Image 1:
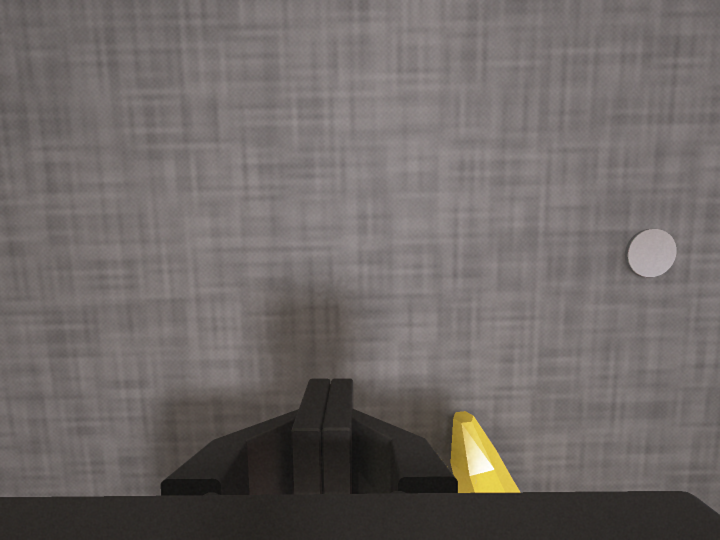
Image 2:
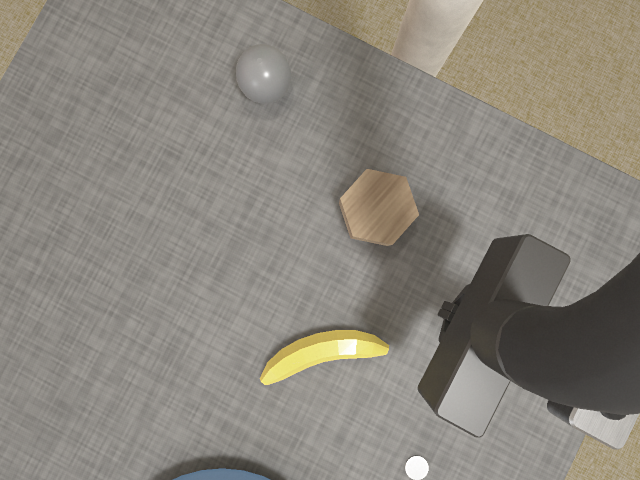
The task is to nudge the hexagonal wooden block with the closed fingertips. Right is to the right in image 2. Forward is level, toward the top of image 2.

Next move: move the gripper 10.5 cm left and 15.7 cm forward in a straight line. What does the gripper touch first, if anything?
Nothing
